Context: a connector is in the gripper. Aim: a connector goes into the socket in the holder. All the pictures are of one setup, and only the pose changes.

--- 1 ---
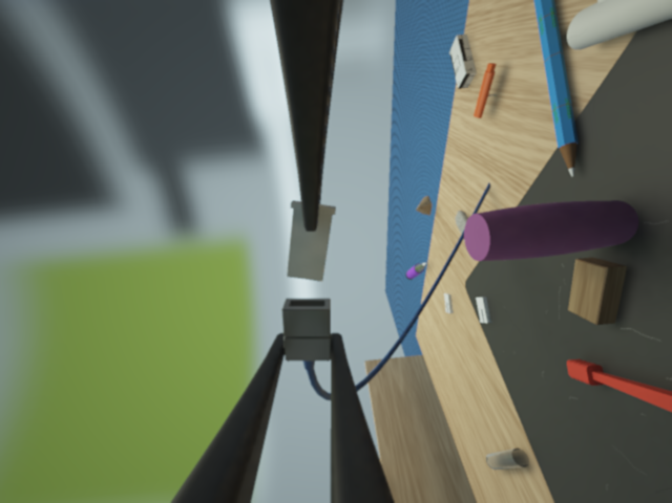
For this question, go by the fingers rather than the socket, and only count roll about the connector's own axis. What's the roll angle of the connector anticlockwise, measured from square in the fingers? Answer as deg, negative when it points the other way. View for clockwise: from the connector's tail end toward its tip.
1
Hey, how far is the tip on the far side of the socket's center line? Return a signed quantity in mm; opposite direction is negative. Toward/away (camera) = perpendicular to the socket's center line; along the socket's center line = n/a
-2
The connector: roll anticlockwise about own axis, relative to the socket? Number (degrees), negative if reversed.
0
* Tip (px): (305, 277)
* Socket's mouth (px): (307, 303)

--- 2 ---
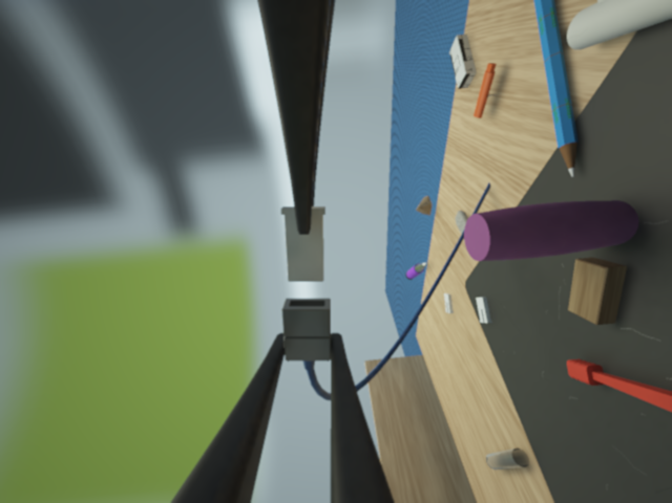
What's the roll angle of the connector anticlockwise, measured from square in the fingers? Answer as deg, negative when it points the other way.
0
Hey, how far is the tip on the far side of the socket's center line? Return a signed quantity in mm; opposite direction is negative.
0
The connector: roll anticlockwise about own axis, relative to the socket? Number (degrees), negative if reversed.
0
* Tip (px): (306, 279)
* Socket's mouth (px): (307, 303)

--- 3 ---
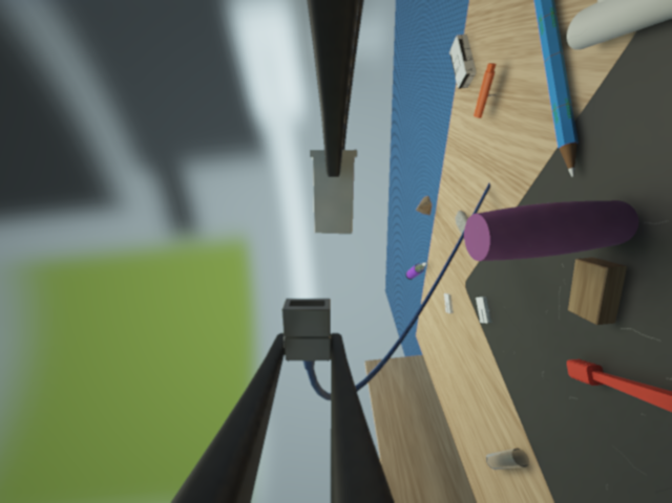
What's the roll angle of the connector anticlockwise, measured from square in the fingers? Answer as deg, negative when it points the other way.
-2
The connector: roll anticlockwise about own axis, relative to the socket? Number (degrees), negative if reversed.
-8
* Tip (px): (333, 232)
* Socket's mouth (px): (307, 303)

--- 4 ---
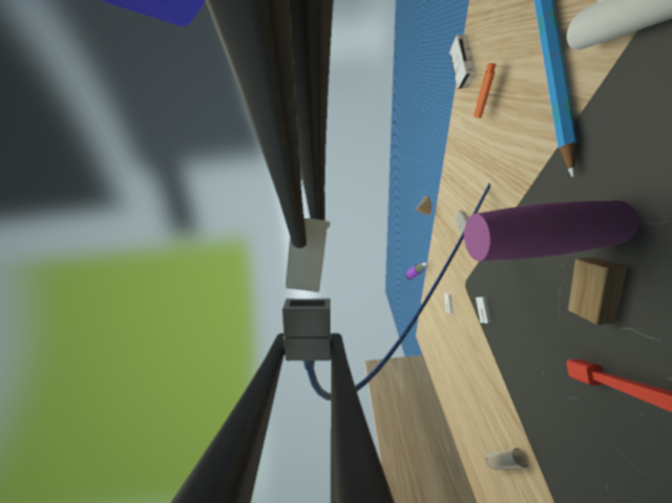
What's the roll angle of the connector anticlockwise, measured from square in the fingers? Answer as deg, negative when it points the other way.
27
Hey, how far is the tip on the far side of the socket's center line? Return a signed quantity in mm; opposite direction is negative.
1
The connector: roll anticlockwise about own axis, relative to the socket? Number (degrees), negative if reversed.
-1
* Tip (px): (302, 288)
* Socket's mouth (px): (307, 303)

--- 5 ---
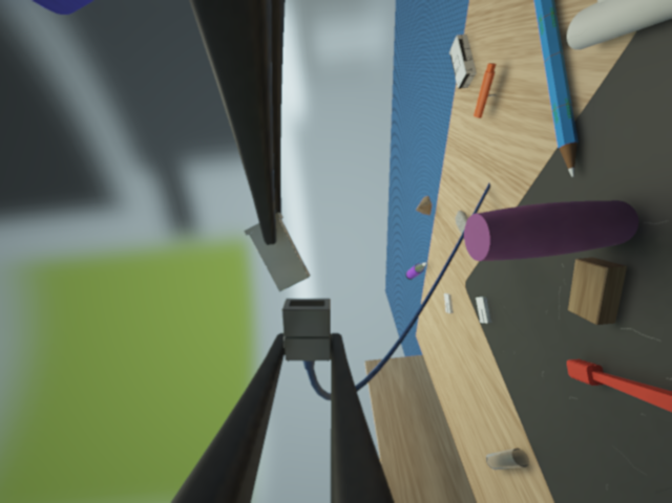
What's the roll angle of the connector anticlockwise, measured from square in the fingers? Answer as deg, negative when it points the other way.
0
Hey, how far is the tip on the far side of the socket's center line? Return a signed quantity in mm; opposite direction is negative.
3
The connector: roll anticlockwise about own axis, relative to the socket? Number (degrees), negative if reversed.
-3
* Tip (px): (295, 283)
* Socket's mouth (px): (307, 303)
